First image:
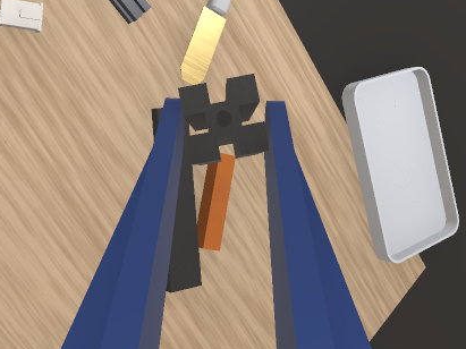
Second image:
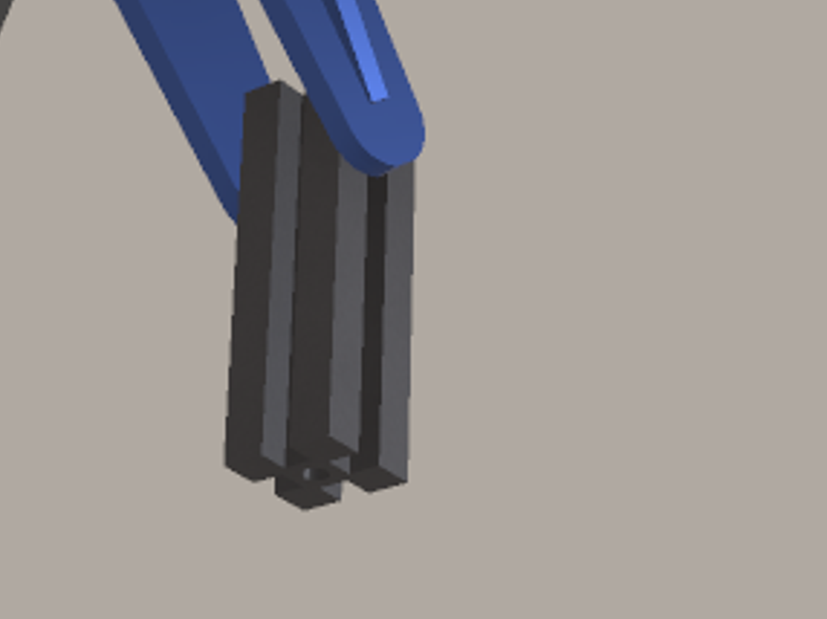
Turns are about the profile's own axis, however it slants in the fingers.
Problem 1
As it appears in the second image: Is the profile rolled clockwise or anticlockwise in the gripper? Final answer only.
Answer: Clockwise

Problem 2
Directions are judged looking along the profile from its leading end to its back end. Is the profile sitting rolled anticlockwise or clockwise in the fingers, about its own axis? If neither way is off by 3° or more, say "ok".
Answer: Clockwise

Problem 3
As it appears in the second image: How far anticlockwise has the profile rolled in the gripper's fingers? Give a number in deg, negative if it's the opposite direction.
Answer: -13

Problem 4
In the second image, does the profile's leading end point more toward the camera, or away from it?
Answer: Toward
